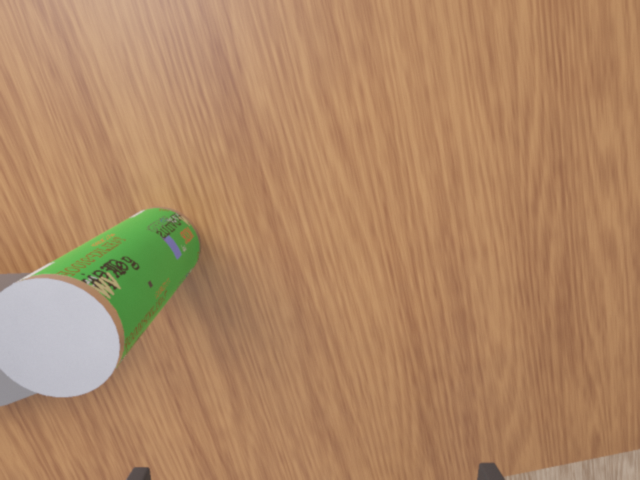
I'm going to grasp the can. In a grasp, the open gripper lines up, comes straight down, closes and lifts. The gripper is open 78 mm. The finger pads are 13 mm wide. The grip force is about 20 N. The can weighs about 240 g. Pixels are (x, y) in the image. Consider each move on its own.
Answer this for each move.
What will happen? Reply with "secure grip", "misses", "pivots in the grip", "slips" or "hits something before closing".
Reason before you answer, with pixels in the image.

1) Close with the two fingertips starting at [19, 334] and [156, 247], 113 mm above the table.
Way in: clear.
The fingers overlap it by 21 mm from their tips.
Width at the pads: 54 mm
Once gripped, the pads press on it about 5° from head-on.
Weight: about 240 g
Center of mass: [122, 279], 7 mm horizontally from the middle of where it's gripped
The pads can hold that.
Answer: secure grip

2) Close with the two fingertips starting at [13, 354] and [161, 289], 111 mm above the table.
Way in: clear.
The fingers overlap it by 23 mm from their tips.
Width at the pads: 52 mm
Once gripped, the pads press on it head-on.
Weight: about 240 g
Center of mass: [122, 279], 4 mm horizontally from the middle of where it's gripped
The pads can hold that.
Answer: secure grip
